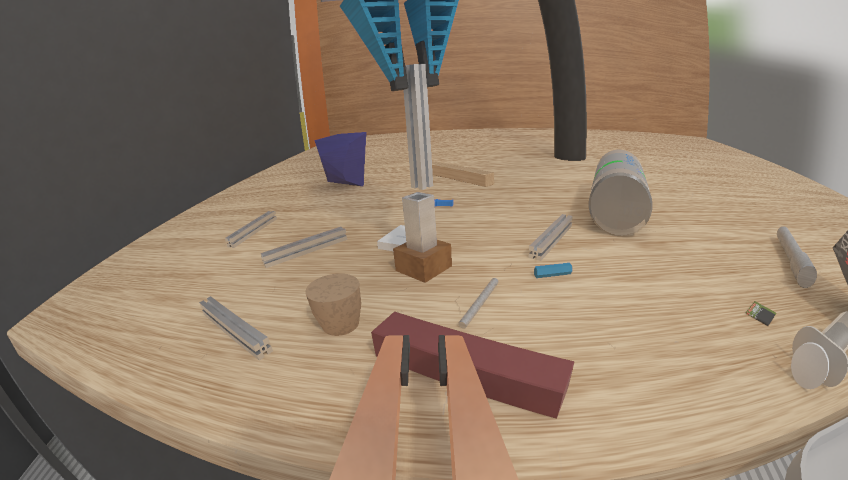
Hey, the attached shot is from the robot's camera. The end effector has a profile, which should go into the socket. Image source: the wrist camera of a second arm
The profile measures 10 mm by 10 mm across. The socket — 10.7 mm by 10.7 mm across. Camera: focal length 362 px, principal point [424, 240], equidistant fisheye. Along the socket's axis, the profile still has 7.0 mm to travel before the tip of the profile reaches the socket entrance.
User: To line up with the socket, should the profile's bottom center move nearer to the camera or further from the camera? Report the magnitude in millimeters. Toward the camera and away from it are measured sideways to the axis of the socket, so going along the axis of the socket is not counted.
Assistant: Hard to tell from this view: probably between 2.0 mm further and 12.0 mm further. A closer look or another angle would help.
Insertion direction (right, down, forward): [0.07, 0.91, 0.40]
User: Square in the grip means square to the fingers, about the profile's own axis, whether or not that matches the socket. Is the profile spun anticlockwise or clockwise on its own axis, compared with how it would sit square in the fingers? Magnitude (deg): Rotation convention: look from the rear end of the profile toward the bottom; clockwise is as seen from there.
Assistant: Unclear from this view: somewhere between 13.0° anticlockwise and 43.0° anticlockwise. A closer look or another angle would help.
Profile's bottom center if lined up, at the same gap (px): [417, 185]
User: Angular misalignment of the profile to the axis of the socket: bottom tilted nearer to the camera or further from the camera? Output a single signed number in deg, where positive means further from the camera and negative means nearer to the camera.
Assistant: +0.8
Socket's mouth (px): [417, 196]
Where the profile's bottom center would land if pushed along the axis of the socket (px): [423, 197]
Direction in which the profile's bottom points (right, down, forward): [0.07, 0.91, 0.42]
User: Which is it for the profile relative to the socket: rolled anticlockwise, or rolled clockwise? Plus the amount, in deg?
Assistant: Hard to tell from this view: somewhere between 18.0° clockwise and 12.0° anticlockwise. I'd look again from closer, or from another side.
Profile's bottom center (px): [422, 186]
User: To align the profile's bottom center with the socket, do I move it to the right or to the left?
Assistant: Left
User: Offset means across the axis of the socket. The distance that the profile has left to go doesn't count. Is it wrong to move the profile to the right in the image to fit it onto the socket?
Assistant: Yes
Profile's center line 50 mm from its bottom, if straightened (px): [416, 108]
